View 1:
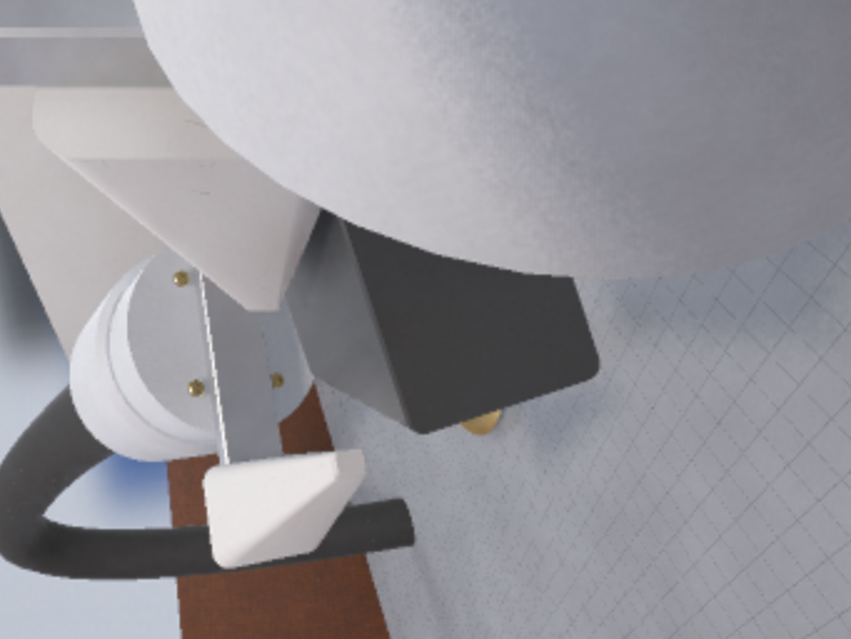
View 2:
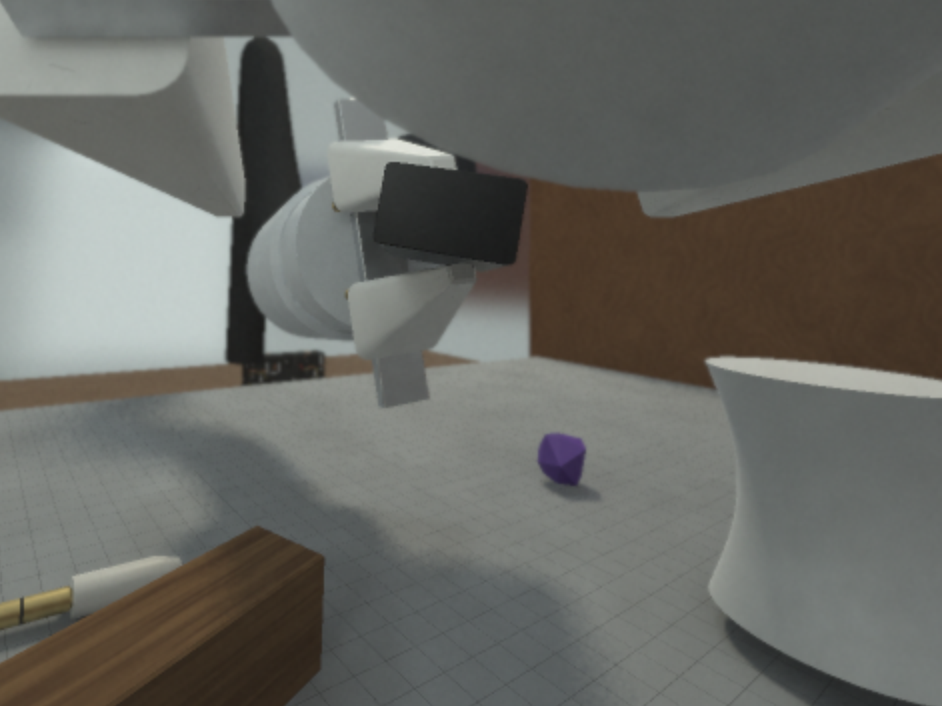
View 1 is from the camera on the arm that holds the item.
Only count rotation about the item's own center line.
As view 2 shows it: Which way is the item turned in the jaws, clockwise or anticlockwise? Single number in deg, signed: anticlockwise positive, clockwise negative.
-19

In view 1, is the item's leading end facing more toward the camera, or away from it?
Away

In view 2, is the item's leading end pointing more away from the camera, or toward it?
Toward

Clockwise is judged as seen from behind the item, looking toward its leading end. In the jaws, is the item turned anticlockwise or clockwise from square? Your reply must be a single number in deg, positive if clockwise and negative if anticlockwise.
-19

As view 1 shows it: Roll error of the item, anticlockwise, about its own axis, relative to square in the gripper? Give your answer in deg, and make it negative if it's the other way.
19

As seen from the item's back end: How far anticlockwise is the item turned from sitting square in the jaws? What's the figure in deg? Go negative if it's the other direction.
19
